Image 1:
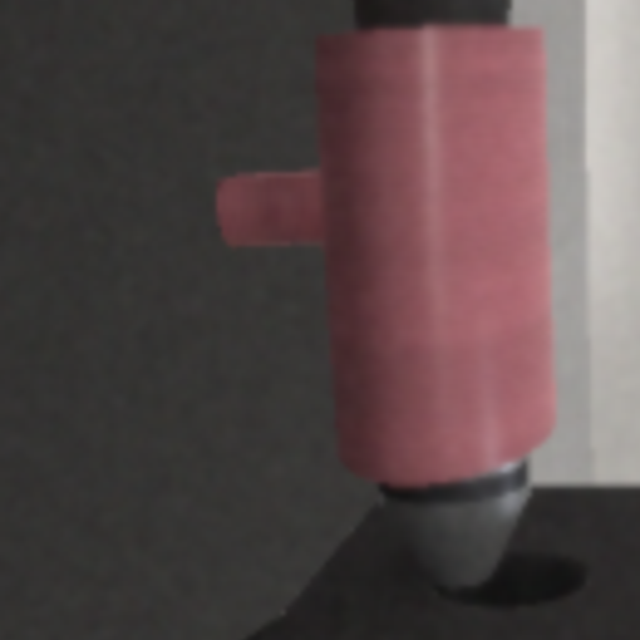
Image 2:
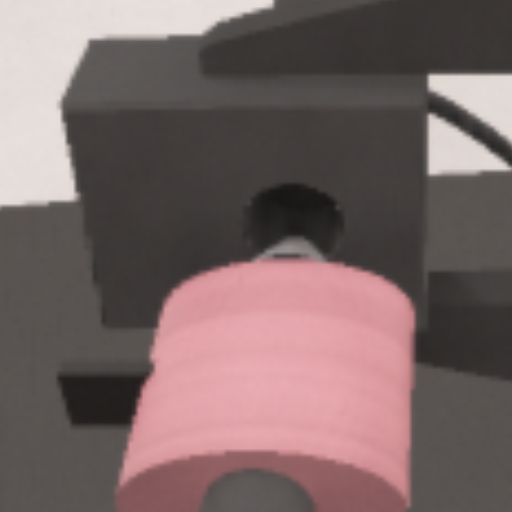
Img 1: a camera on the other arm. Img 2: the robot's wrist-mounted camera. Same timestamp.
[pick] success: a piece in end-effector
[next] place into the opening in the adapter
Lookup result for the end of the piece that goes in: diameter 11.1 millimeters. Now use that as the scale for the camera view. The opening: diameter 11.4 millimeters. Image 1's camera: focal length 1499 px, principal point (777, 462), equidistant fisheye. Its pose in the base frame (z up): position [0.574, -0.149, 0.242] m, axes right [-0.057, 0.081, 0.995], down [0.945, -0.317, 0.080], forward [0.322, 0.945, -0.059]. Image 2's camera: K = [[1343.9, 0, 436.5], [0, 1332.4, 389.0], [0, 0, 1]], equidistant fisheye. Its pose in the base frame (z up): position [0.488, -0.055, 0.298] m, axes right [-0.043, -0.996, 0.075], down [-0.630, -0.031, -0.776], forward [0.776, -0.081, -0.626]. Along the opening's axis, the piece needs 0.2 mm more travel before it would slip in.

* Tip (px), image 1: (460, 576)
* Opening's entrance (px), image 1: (510, 578)
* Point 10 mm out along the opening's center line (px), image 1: (503, 447)
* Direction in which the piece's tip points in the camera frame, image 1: [0.00, 0.96, 0.27]
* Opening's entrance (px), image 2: (294, 226)
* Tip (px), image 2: (296, 254)
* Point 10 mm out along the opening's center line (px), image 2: (285, 280)
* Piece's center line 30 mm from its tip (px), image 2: (269, 435)
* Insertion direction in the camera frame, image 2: [0.01, -0.68, 0.74]
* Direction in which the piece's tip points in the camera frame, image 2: [0.01, -0.68, 0.74]
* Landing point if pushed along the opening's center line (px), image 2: (296, 253)
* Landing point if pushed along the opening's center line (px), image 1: (460, 578)

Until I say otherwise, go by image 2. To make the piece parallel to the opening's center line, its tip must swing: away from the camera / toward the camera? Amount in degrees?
0.0°

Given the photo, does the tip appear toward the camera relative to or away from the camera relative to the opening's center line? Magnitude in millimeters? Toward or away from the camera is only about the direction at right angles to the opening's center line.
Away, 4 mm

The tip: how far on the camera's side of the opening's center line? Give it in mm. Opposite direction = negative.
-4

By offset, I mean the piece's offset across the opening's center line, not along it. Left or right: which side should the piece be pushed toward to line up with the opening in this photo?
left

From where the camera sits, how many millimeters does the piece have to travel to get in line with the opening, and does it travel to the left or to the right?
1 mm, to the left

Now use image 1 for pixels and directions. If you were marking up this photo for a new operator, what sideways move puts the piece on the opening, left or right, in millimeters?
Right, 4 mm

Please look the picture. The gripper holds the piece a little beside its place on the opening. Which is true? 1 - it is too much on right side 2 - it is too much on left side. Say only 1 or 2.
2
